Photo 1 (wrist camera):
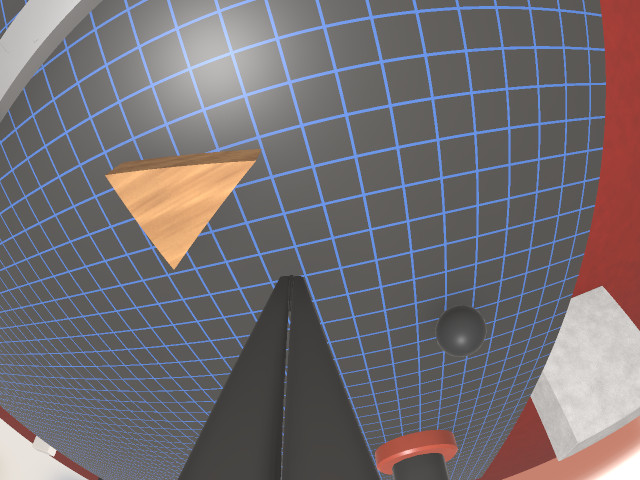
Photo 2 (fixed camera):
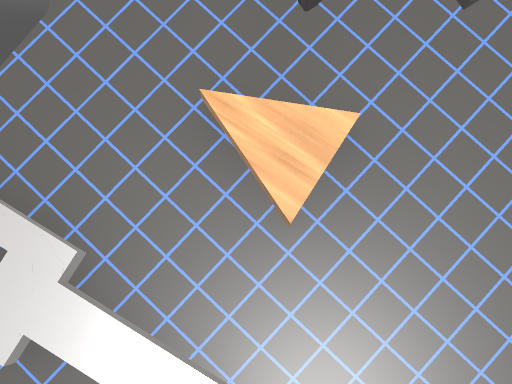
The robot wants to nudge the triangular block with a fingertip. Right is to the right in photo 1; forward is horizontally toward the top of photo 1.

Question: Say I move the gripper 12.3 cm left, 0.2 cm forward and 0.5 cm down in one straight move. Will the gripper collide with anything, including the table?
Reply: No.
